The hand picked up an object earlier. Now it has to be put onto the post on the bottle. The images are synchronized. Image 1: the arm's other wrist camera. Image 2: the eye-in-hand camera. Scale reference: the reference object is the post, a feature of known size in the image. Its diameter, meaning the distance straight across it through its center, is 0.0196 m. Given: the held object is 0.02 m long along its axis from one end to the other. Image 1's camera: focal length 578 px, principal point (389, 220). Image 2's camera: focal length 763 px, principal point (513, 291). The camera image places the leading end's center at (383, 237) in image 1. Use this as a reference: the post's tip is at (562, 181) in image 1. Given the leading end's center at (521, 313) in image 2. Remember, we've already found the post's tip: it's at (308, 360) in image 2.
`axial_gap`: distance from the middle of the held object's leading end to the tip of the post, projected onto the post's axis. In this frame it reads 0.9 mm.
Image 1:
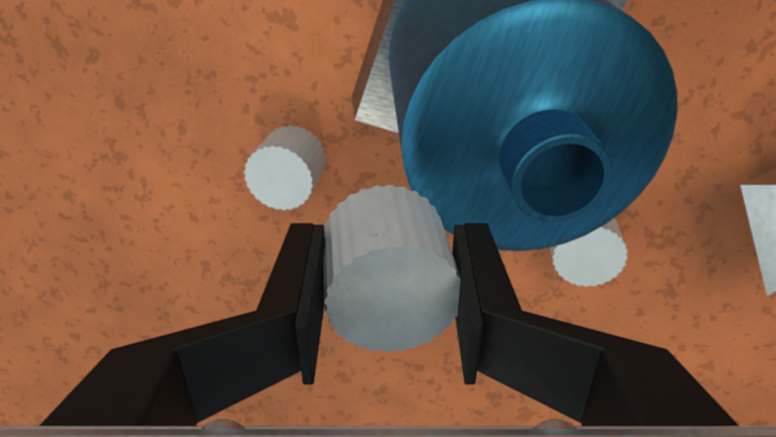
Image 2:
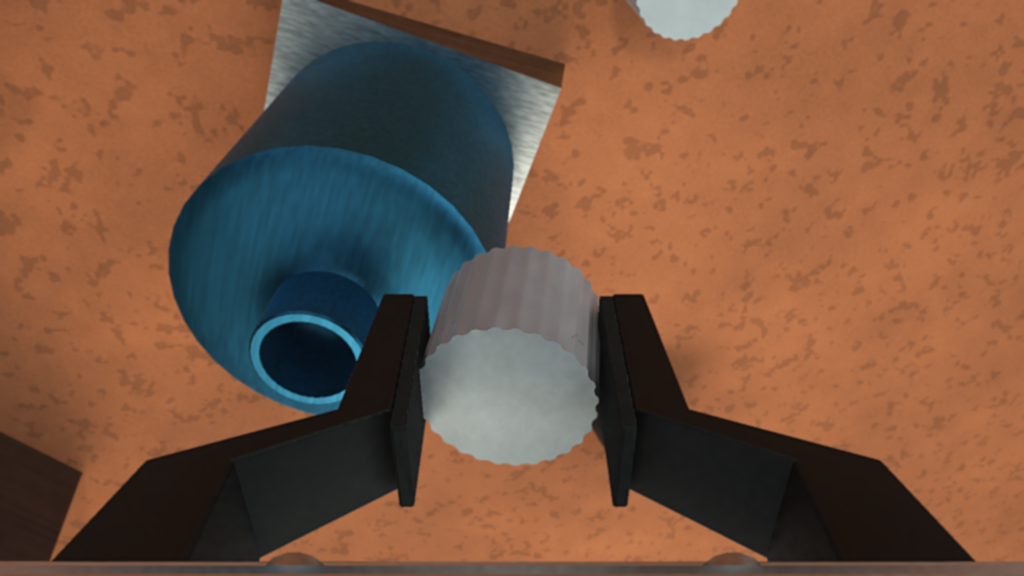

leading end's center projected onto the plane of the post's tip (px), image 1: (383, 234)
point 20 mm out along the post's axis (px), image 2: (269, 450)
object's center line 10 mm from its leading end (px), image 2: (514, 355)
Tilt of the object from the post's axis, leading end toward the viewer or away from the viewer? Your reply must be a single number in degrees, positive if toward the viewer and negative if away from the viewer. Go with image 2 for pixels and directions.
1
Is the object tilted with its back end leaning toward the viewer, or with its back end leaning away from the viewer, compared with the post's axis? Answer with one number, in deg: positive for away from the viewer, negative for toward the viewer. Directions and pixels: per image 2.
1
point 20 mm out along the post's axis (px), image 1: (598, 242)
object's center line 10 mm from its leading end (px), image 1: (388, 268)
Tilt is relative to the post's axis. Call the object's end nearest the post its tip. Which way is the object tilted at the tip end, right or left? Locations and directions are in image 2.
Right
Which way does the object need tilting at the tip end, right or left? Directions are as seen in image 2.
Left
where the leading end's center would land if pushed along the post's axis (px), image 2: (521, 310)
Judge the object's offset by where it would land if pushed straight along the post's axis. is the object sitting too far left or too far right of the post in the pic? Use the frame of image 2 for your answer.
too far right
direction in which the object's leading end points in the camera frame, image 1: [-0.11, -0.55, 0.83]
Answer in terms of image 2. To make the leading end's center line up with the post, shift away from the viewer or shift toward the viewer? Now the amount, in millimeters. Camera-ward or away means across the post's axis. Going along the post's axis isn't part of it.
20.3 mm away
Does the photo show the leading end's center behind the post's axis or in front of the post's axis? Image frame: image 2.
in front
